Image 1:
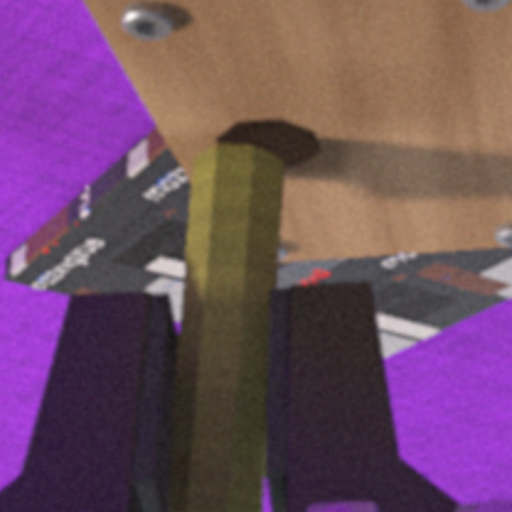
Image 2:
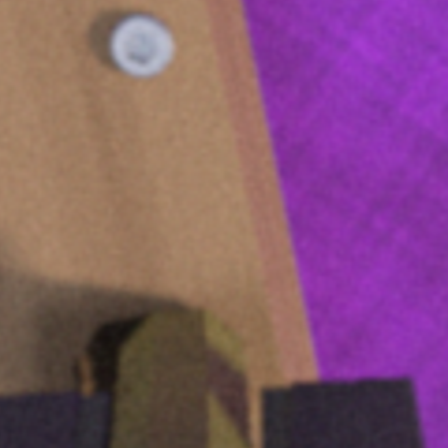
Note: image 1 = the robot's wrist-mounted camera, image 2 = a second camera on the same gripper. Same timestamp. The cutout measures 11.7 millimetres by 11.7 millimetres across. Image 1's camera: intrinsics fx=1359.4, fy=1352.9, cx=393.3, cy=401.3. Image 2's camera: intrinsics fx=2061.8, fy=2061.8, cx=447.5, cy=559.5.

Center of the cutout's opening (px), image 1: (269, 144)
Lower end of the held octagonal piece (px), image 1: (240, 162)
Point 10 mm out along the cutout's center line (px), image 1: (268, 222)
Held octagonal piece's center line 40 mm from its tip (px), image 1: (215, 493)
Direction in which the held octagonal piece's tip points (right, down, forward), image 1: [0.03, -0.96, 0.29]
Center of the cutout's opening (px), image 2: (145, 382)
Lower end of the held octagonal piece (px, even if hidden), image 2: (185, 366)
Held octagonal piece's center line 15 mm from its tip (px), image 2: (185, 427)
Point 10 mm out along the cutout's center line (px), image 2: (137, 424)
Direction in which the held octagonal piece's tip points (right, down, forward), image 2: [-0.12, -0.40, 0.91]
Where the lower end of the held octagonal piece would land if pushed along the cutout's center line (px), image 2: (185, 361)
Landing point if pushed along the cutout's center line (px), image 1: (240, 152)
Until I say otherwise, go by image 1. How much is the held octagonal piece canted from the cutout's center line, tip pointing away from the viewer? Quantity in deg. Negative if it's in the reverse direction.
-1
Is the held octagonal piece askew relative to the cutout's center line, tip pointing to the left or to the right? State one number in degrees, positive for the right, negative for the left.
3
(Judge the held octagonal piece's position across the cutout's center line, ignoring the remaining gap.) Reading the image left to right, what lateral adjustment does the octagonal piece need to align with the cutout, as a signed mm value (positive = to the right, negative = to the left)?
+3.4 mm
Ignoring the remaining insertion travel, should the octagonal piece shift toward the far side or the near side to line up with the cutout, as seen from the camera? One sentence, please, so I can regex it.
It should shift toward the near side.
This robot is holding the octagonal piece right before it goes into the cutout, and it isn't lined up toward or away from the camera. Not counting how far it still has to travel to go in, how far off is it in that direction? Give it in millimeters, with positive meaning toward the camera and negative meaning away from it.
-2.1 mm
